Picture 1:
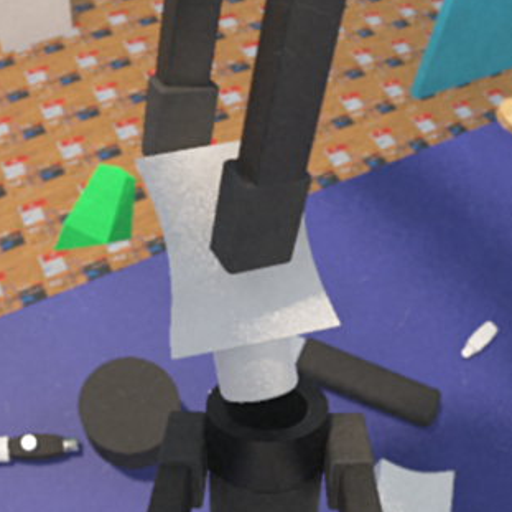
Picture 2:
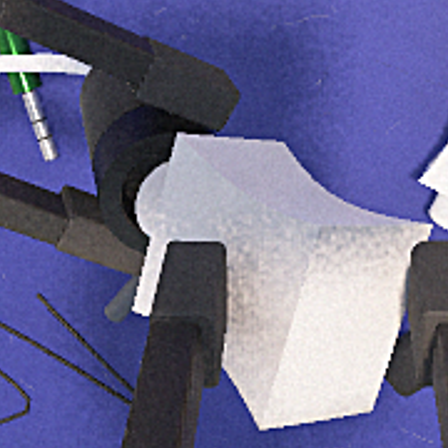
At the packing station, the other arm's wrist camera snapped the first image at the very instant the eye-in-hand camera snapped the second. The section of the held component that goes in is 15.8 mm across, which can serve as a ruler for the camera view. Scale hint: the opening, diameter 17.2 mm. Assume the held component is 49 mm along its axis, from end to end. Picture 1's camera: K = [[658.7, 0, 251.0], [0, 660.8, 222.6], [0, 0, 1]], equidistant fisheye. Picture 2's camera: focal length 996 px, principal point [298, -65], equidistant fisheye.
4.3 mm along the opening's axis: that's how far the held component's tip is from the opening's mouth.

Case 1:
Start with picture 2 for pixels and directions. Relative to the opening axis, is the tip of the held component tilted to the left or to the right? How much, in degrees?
Left, 21 degrees

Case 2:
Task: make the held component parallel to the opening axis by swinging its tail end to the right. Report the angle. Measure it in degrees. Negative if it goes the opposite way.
-21

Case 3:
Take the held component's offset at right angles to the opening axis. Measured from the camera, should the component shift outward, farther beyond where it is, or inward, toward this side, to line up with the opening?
Outward

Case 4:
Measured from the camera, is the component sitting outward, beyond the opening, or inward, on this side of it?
Inward
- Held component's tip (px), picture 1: [259, 389]
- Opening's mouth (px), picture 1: [267, 403]
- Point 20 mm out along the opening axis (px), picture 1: [269, 319]
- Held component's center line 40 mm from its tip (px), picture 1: [224, 194]
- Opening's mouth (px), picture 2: [169, 196]
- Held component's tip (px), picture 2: [172, 198]
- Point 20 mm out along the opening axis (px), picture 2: [188, 253]
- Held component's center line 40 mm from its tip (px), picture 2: [310, 300]
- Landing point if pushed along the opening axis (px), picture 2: [169, 187]
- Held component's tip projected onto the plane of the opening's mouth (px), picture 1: [259, 406]

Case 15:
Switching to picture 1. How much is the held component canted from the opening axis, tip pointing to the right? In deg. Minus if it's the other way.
11

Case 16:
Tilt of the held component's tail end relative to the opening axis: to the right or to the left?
Left
